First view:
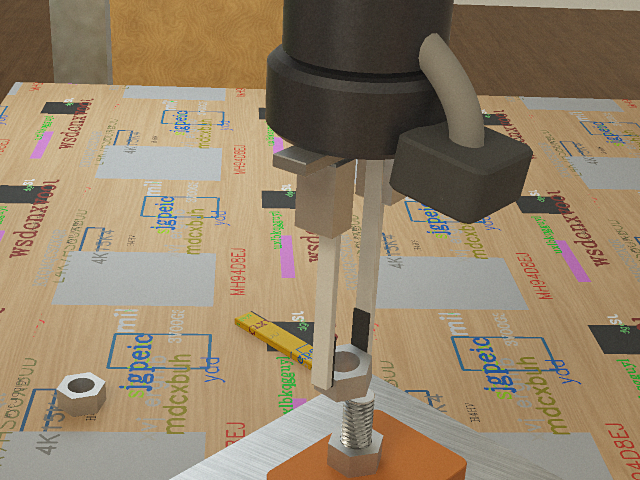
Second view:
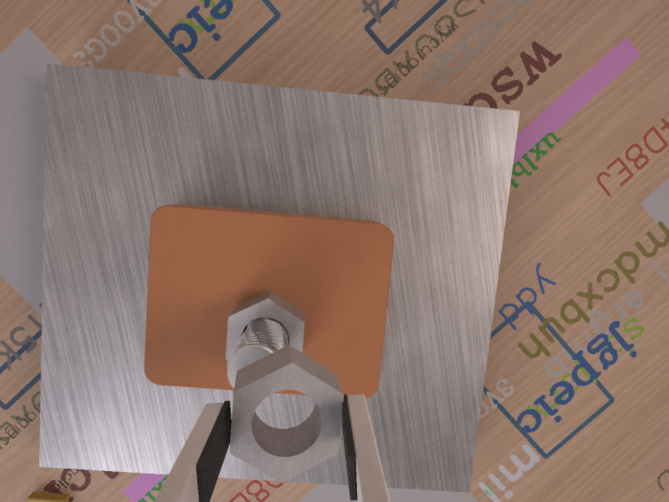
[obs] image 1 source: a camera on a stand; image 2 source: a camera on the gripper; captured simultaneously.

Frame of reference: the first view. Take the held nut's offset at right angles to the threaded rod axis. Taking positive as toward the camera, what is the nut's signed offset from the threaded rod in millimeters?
+5.1 mm
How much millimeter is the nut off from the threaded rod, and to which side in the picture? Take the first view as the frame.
8.5 mm to the left
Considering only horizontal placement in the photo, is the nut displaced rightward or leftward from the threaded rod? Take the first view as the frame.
It's displaced leftward.
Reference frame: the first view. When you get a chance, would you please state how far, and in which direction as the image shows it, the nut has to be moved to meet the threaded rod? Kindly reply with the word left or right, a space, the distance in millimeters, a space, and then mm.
right 8.5 mm
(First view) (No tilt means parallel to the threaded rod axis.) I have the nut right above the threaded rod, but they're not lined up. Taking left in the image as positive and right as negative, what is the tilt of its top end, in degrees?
3.3°
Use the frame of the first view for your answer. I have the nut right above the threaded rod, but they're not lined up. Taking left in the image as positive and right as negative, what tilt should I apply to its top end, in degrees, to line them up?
-3.3°
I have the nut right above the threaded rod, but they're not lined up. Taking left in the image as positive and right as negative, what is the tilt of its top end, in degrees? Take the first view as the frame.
3.3°
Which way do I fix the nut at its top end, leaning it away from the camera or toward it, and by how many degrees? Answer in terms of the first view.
Away from the camera, 5.3°
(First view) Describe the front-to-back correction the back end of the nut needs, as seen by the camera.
Leaning away from the camera
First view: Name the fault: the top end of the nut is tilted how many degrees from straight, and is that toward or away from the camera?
5.3 degrees toward the camera
